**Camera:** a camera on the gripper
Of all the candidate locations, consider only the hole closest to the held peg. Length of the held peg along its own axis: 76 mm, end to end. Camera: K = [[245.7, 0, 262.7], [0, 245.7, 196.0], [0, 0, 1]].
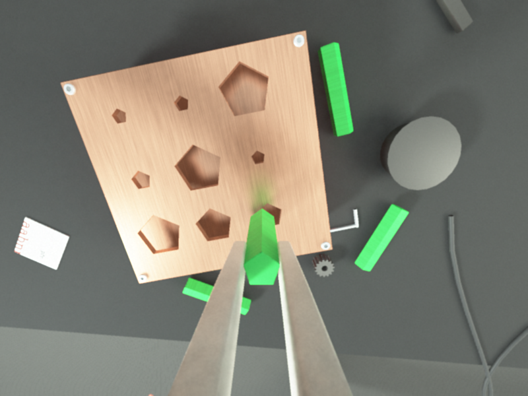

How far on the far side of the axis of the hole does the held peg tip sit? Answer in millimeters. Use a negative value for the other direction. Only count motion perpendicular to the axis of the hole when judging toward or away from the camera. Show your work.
Tip at [262, 220], hole at [269, 215]
Gap along the axis ≈ 6.8 mm
Pushed straight in, it lands at [262, 216]
Its miss has a component of 0.6 px away from the camera
Scale that way ≈ 1.16 px/mm
Offset = 0.6 / 1.16 = 0.5 mm
So: 0.5
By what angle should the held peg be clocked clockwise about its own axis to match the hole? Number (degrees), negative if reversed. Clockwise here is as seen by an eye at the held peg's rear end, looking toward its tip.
-11
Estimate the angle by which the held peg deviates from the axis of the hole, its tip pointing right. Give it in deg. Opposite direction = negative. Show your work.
Tip at [262, 220]
50 mm back along its center line: [261, 247]
If it were straight, that would be at [263, 252]
The difference has a component of 0.7 px left
At about 1.72 px/mm, that's 0.7 / 1.72 = 0.4 mm
Its rear end leans asin(0.4 / 50) = 0° that way
So: 0
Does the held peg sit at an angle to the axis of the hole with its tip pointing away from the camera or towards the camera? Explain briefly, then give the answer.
If it were straight, the held peg would be seen about 22° from end-on
It's seen about 18° from end-on
Its rear end leans 22 - 18 = 4° towards the camera, so its tip points away from the camera
So: Away
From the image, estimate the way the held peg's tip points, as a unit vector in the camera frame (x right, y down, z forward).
[0.00, -0.22, 0.98]
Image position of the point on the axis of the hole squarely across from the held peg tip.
[269, 218]
